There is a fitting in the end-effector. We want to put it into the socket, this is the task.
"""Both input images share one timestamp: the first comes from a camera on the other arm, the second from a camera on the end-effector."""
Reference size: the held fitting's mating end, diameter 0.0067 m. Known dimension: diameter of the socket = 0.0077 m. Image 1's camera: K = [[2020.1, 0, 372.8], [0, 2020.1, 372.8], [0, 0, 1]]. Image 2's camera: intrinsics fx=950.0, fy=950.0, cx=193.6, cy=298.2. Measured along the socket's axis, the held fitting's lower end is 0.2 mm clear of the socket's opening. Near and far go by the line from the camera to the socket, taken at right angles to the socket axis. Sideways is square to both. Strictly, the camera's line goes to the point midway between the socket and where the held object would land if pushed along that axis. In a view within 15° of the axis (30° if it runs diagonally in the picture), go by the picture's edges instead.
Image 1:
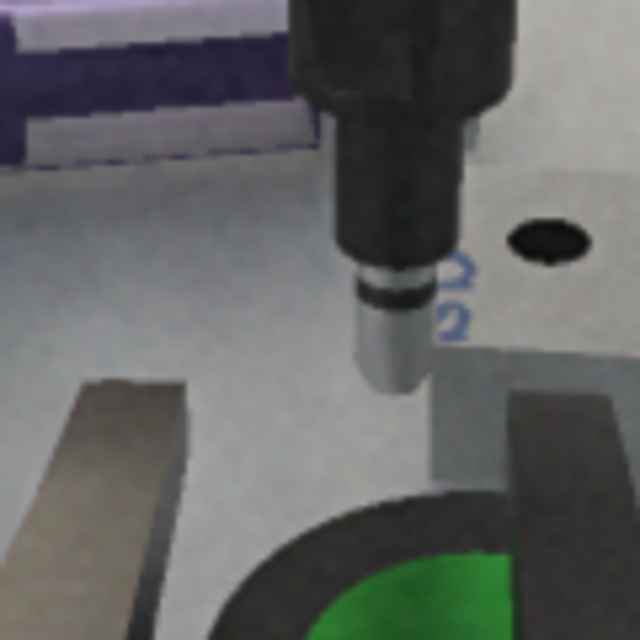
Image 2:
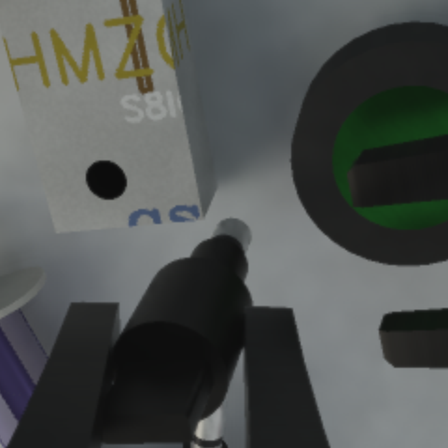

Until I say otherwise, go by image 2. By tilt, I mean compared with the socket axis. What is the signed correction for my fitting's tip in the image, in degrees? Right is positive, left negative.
-2.3°

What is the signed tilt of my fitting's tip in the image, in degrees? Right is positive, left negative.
2.3°
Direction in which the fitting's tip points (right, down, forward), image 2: [0.23, -0.47, 0.85]
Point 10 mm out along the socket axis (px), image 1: (554, 147)
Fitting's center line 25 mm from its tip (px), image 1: (400, 113)
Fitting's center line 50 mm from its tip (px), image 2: (164, 382)
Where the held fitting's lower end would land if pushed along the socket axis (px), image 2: (235, 229)
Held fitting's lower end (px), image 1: (393, 379)
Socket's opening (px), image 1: (549, 241)
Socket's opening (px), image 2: (106, 180)
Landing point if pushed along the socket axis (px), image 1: (393, 381)

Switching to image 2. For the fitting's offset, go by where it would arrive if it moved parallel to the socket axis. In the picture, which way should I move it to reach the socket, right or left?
left

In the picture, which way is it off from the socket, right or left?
right
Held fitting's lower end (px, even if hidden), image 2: (235, 230)
